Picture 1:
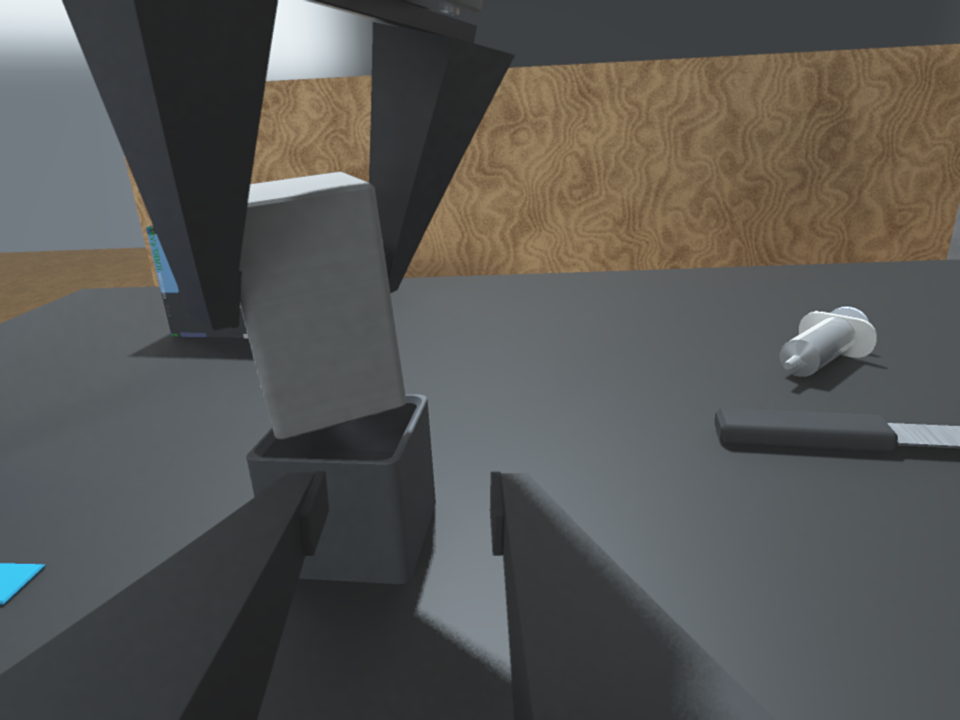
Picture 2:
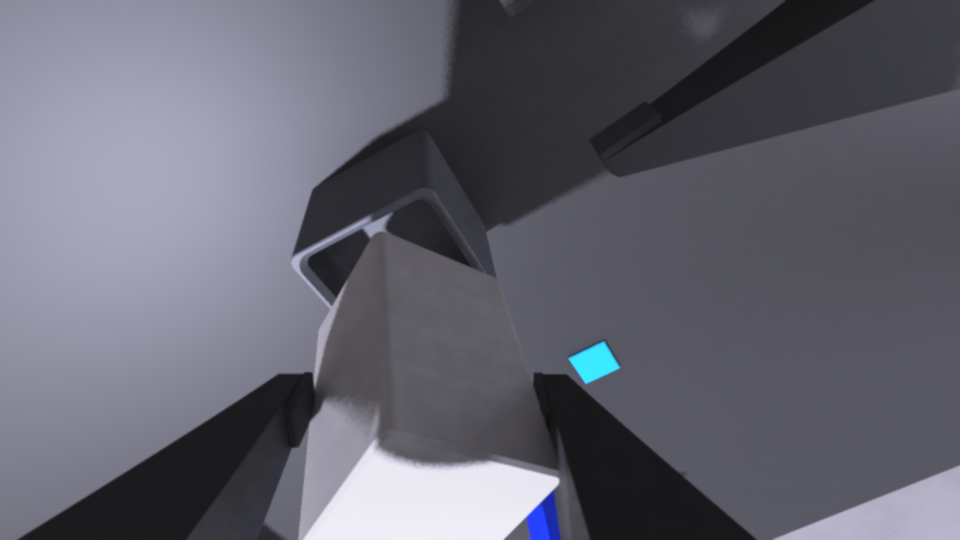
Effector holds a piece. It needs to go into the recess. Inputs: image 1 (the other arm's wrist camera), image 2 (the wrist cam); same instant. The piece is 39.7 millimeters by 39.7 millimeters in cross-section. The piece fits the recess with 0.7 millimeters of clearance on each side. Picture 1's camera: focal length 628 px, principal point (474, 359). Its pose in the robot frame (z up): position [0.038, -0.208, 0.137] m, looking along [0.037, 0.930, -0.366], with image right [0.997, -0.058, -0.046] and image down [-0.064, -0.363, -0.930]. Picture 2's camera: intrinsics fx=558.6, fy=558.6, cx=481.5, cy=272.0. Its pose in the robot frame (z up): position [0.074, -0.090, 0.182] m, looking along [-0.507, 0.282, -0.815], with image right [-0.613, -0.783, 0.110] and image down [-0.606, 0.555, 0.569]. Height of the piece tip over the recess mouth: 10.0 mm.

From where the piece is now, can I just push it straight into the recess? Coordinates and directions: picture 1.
Not yet. Swing the piece's back end 3° right, pivoting on its tip. Turn it 31° clockwise, as seen from its back end. Move the piece 2.7 mm right. Then guide it straight in.

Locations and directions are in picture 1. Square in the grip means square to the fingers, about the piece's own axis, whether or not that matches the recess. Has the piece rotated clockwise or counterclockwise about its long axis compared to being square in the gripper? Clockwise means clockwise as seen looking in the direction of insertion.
clockwise
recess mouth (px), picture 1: (343, 423)
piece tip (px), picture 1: (331, 397)
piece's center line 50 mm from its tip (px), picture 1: (300, 244)
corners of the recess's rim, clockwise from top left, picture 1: (307, 396), (418, 397), (388, 457), (256, 453)
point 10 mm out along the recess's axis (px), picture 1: (340, 396)
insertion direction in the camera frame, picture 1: [0.05, 0.93, 0.37]
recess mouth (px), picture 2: (400, 282)
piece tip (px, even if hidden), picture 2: (409, 305)
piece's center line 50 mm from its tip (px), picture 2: (424, 448)
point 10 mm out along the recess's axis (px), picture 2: (400, 302)
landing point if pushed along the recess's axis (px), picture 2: (408, 285)
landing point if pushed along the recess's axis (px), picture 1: (335, 425)
